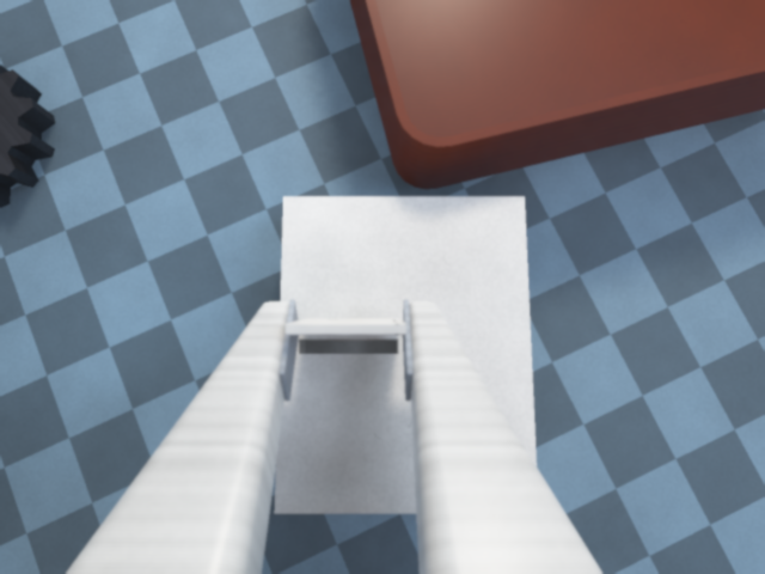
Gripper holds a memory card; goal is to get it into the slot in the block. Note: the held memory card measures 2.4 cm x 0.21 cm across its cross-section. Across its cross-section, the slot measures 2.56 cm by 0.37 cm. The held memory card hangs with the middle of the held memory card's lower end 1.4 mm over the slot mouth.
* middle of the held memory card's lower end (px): [353, 323]
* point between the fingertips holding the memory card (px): [350, 314]
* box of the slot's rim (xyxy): [298, 339, 398, 353]
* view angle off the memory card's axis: 3°
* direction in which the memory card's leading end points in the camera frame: [0.00, 0.06, 1.00]
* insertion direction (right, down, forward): [0.00, 0.16, 0.99]
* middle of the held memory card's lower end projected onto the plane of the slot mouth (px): [353, 323]
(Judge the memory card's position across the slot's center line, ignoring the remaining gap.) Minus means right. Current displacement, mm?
-1 mm
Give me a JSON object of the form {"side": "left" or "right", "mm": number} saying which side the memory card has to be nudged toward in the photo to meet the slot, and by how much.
{"side": "left", "mm": 1}
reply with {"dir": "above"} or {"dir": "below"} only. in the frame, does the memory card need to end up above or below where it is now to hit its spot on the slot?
{"dir": "below"}
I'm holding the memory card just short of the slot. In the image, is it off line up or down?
up
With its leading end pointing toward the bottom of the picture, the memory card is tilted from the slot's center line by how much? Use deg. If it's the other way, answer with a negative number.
-6
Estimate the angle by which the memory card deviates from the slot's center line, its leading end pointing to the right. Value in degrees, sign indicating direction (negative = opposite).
0
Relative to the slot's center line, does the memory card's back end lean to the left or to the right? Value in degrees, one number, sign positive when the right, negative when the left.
0
